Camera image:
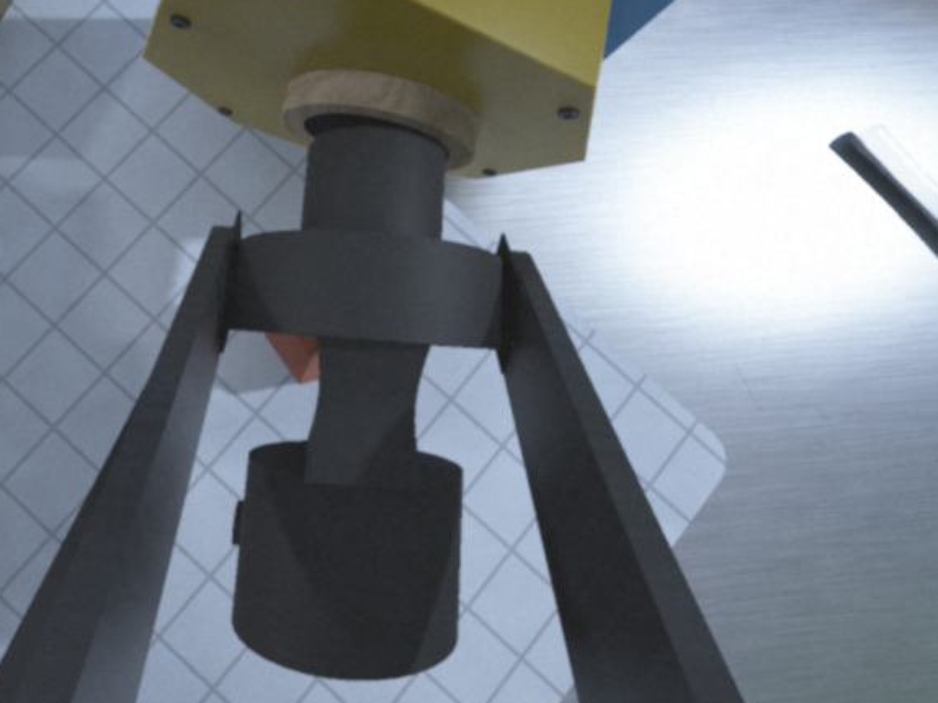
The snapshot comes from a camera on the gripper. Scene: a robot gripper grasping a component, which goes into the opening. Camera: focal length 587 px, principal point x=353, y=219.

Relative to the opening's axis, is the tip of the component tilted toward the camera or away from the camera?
Away
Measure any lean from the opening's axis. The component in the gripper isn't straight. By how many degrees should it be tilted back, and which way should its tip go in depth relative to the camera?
3°, tip toward the camera
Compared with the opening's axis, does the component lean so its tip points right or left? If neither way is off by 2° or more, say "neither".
Left
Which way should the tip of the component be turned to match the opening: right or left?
Right
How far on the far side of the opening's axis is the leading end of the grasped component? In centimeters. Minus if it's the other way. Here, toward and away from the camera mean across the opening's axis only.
-0.6
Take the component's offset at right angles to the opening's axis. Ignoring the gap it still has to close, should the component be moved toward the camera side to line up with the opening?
No
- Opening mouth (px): x=376, y=142
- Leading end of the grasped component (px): x=376, y=150
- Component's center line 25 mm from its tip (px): x=369, y=255
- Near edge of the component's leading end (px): x=381, y=126
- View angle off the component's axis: 71°
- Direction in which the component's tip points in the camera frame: [0.07, -0.98, 0.21]
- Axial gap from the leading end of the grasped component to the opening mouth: 0.3 cm
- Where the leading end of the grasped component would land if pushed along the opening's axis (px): x=379, y=135
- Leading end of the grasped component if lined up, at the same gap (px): x=373, y=155
